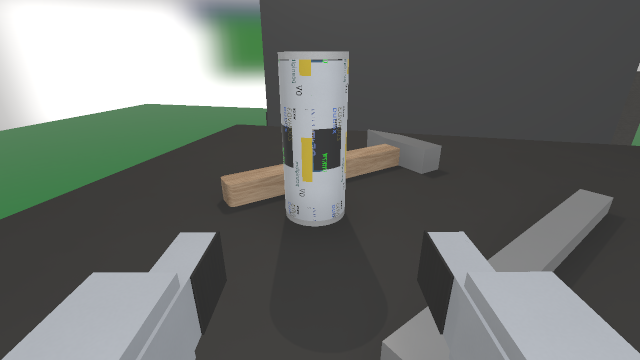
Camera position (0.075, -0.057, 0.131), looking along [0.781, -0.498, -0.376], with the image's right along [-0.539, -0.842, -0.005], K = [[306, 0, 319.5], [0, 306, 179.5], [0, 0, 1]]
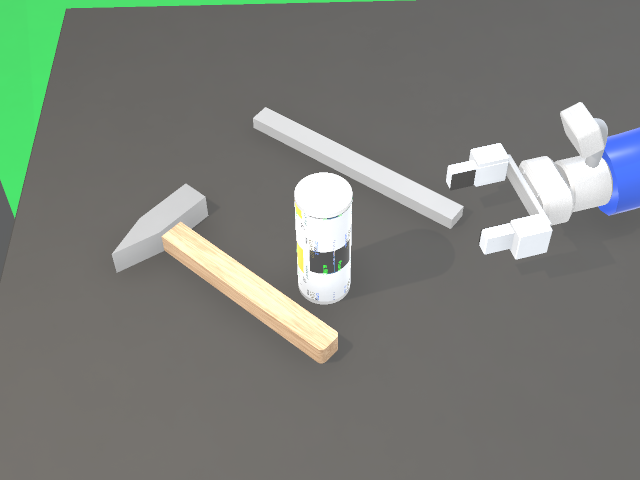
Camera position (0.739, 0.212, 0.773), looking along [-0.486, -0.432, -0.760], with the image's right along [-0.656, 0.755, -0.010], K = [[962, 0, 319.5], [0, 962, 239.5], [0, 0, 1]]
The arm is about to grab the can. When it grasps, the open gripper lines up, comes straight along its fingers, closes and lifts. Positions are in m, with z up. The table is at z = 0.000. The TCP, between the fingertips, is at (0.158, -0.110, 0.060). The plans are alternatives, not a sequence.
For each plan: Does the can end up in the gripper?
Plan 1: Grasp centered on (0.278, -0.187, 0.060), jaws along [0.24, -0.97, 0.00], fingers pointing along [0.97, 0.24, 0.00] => Yes
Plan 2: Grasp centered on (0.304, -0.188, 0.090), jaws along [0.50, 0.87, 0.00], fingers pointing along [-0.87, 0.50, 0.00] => No
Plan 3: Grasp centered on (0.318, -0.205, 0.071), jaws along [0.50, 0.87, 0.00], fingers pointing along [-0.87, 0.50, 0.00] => No
